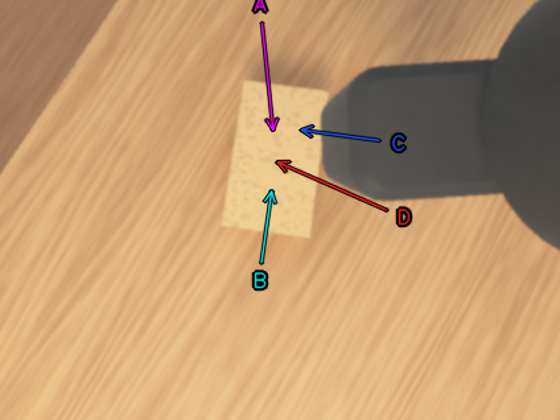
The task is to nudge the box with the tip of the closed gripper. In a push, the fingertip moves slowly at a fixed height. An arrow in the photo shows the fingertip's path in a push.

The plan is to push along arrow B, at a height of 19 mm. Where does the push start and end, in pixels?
From (261, 262) to (271, 191)

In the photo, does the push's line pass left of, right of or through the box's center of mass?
Through it

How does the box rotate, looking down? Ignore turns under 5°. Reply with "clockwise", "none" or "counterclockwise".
none
